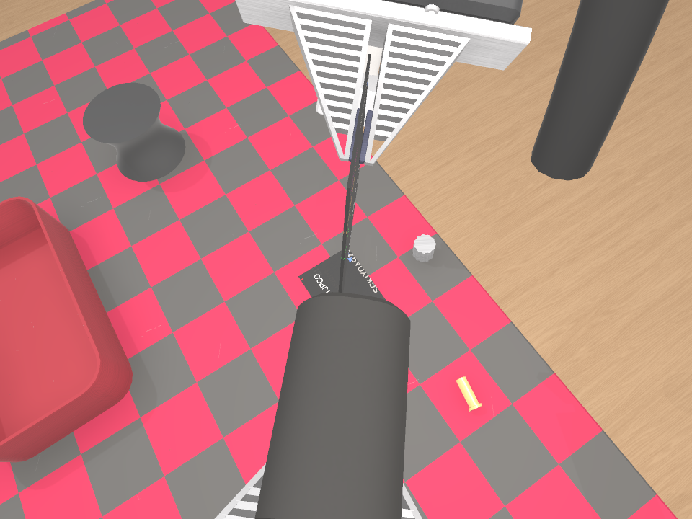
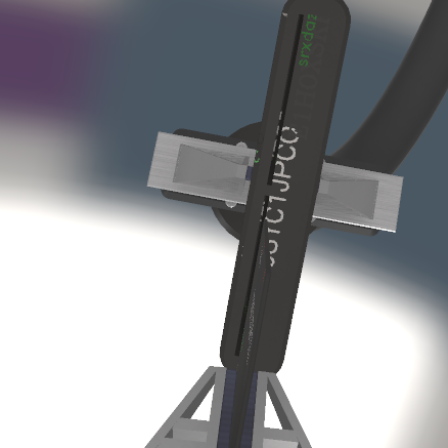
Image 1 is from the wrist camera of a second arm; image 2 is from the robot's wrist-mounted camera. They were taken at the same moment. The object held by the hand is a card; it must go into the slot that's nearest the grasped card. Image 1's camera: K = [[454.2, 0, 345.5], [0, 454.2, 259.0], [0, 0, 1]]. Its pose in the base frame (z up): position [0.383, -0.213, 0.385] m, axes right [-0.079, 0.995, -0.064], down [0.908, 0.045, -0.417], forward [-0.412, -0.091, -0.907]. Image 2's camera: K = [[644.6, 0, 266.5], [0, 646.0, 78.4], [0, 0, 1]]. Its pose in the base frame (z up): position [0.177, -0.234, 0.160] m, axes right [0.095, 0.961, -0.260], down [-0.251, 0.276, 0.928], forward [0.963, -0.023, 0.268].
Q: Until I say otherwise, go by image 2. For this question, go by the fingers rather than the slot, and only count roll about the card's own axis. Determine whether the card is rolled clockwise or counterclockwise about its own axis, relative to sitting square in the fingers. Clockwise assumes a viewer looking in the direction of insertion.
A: Clockwise

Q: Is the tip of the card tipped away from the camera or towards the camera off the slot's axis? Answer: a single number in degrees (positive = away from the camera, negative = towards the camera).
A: 13
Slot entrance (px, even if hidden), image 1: (327, 360)
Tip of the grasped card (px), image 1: (341, 270)
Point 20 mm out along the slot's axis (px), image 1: (338, 288)
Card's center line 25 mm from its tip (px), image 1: (349, 213)
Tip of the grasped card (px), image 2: (248, 314)
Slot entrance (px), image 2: (251, 277)
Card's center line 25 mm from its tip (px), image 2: (246, 339)
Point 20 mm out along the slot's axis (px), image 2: (248, 305)
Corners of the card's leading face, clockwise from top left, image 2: (263, 223), (266, 224), (232, 409), (229, 408)
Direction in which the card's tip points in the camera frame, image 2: [-0.01, 0.12, 0.99]
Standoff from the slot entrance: 25.6 mm
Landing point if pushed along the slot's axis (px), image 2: (252, 277)
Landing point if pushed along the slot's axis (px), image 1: (328, 360)
